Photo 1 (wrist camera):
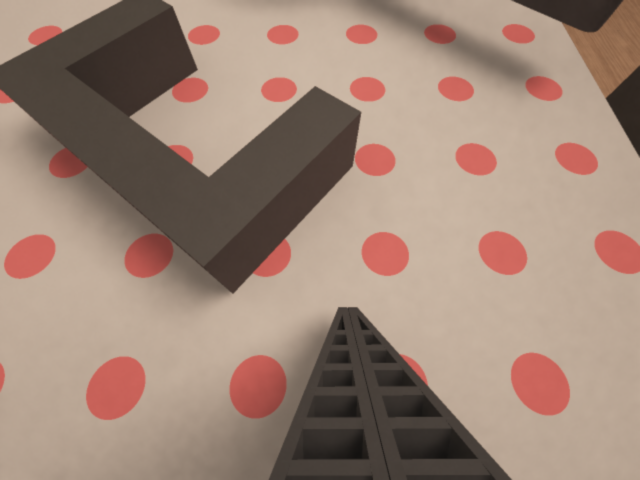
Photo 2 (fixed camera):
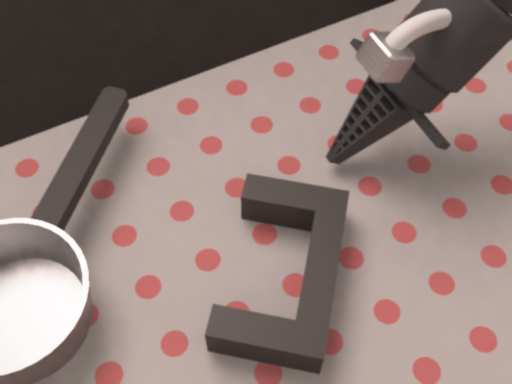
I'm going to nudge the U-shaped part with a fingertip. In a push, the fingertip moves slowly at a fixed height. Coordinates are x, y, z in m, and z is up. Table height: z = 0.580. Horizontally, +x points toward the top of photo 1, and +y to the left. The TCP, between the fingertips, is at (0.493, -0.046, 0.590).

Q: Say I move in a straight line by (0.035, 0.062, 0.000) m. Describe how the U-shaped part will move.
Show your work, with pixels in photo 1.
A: The push goes from (347, 324) to (192, 237).
In photo 1, it goes mostly left.
The center of mass is at (164, 137). Projected to the push's height, it's at (171, 147).
The push's line passes below the center of mass.
Pushing left, below the center of mass, turns it clockwise.
Answer: It slides, and turns clockwise by about 10° (seen from above).

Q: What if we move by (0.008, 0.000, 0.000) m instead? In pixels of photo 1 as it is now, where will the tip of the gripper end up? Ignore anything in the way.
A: (346, 303)

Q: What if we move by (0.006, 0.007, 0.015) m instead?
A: (329, 298)

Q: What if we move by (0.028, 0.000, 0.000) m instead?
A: (344, 253)
